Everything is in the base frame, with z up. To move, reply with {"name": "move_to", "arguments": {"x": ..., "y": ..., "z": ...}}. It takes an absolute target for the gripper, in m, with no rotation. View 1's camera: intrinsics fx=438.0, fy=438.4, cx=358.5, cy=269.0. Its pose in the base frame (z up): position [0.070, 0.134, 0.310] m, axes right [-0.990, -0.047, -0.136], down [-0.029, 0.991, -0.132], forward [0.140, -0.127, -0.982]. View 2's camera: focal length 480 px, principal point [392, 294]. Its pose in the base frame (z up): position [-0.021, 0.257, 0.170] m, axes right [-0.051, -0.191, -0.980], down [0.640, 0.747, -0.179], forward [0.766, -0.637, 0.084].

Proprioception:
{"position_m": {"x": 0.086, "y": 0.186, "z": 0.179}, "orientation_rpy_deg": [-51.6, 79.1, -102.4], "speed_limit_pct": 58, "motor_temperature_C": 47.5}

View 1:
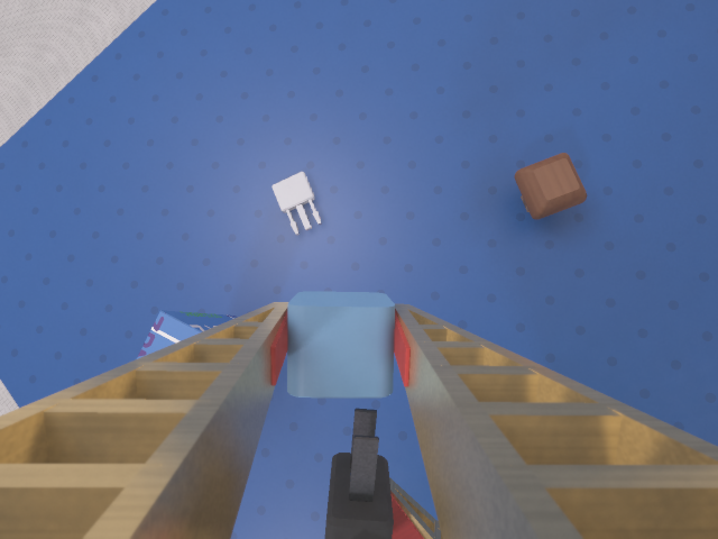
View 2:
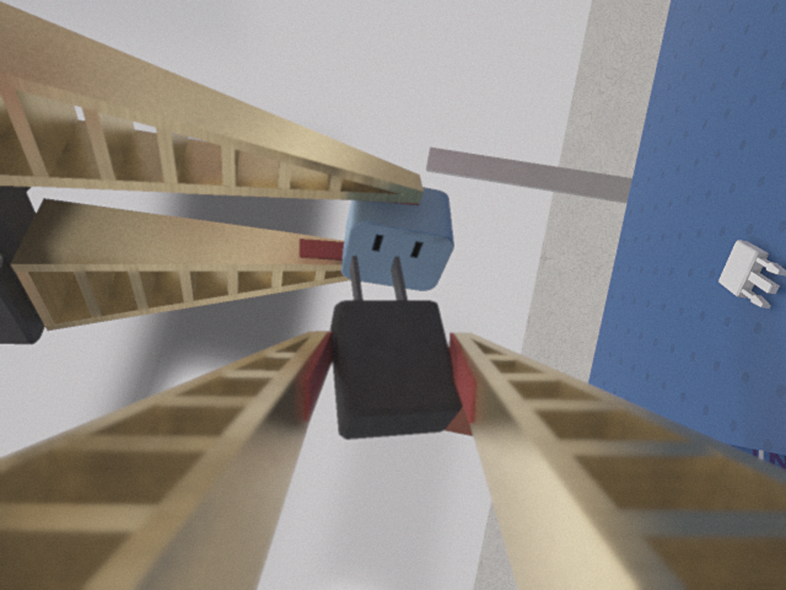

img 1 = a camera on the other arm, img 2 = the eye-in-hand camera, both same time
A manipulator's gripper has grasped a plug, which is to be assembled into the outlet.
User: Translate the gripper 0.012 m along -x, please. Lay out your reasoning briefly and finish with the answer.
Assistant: Now at {"x": 0.086, "y": 0.186, "z": 0.179}
Move by {"x": -0.012, "y": 0.000, "z": 0.000}
x: 0.086 - 0.012 = 0.074
y: 0.186 + 0.000 = 0.186
z: 0.179 + 0.000 = 0.179
So: {"name": "move_to", "arguments": {"x": 0.074, "y": 0.186, "z": 0.179}}
